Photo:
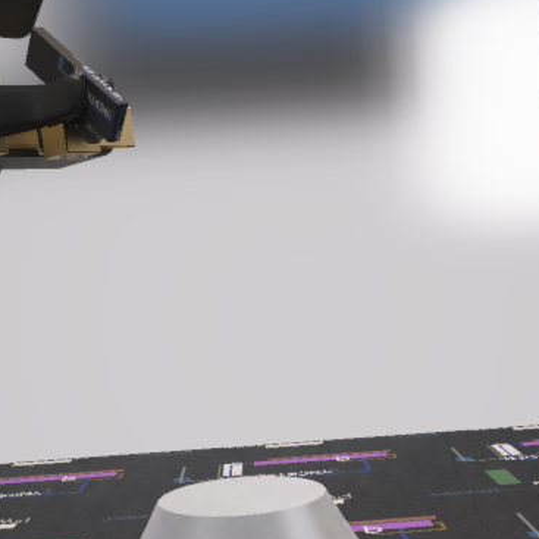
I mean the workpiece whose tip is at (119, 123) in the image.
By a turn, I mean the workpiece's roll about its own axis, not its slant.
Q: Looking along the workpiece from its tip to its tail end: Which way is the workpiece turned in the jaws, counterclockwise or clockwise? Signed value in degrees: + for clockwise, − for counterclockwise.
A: -6

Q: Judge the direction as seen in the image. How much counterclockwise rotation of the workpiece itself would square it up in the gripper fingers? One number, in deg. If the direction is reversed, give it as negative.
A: -6
